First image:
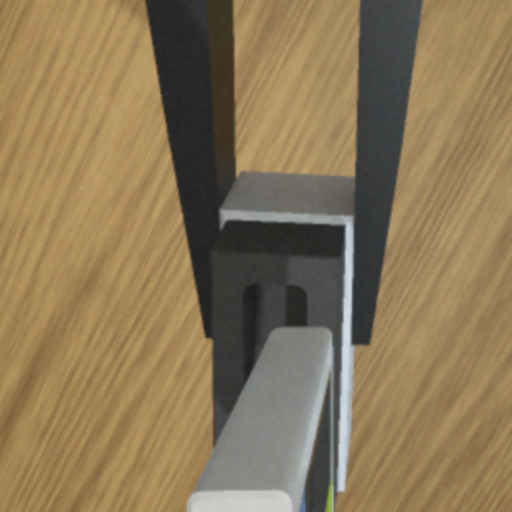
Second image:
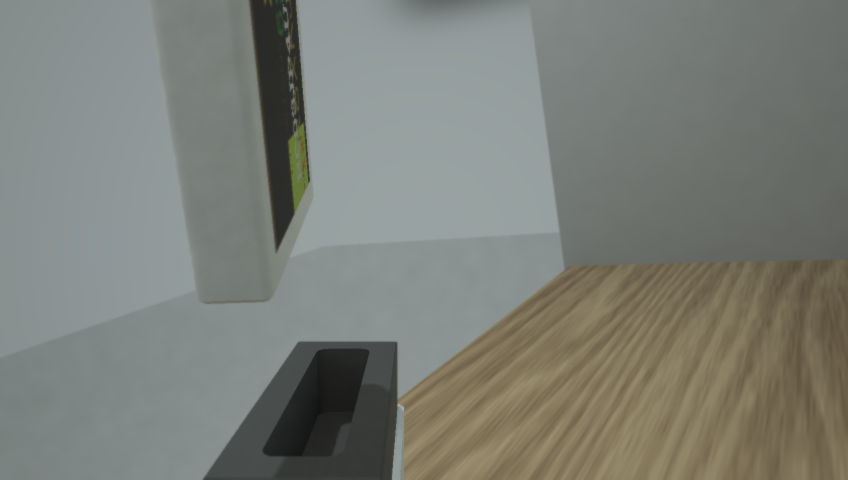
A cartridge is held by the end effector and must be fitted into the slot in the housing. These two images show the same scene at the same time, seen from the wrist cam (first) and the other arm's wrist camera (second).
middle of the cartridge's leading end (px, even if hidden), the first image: [302, 473]
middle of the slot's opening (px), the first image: [274, 403]
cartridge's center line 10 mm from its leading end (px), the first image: [296, 499]
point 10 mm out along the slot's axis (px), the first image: [266, 433]
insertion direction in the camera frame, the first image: [-0.02, -0.31, 0.95]
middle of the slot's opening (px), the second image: [327, 390]
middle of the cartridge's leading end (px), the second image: [268, 239]
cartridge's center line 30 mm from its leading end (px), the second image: [248, 55]
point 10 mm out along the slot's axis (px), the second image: [326, 338]
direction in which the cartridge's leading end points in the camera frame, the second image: [0.01, 0.93, 0.36]
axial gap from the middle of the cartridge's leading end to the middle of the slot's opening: 29 mm
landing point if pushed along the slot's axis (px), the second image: [274, 402]
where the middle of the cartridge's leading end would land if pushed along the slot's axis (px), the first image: [319, 379]
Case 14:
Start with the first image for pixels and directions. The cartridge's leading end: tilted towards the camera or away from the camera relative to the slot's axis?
away
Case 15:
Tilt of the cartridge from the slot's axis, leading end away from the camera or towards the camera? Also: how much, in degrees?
away, 14 degrees
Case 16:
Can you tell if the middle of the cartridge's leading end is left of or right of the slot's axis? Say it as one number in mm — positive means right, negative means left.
8
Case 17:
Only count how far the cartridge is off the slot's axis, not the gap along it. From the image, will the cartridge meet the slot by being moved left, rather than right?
Yes
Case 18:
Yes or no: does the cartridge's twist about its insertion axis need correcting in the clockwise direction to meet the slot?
Yes
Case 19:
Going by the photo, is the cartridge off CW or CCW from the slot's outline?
It's off 3° CCW.
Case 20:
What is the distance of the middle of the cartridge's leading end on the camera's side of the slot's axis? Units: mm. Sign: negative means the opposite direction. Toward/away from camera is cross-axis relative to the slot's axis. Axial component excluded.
7
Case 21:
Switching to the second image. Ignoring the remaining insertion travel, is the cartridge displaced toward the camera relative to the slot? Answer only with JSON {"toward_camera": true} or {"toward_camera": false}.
{"toward_camera": true}
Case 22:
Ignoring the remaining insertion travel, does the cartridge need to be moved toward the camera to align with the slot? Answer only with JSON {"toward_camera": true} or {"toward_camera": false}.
{"toward_camera": false}
